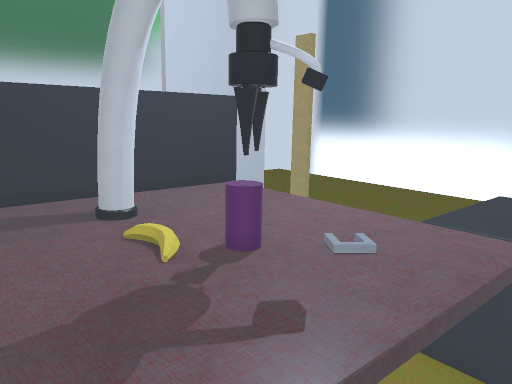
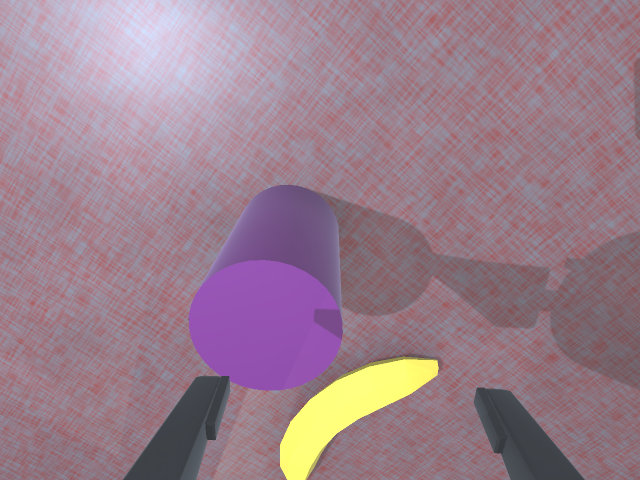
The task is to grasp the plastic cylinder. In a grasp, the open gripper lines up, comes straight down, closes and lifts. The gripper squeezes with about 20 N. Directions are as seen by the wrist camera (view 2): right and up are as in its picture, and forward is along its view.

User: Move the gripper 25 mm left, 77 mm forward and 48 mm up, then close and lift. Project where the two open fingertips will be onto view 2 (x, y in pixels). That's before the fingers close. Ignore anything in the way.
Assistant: (210, 225) and (361, 231)

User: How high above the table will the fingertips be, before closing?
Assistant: 75 mm

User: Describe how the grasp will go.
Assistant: A finger catches its edge, and pushes it aside.

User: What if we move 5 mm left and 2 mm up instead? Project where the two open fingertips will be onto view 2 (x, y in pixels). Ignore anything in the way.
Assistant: (212, 375) and (457, 386)

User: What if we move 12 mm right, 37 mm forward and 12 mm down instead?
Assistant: (281, 382) and (470, 391)

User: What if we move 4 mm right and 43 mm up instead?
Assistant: (244, 234) and (488, 244)

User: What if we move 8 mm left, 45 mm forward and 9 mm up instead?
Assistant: (233, 322) and (413, 330)

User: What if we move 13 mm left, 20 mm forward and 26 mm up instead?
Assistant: (204, 286) and (415, 295)

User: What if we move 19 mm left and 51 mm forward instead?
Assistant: (208, 341) and (381, 349)

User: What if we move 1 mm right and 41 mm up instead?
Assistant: (233, 239) and (477, 250)

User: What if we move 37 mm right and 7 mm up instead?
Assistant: (360, 358) and (604, 369)
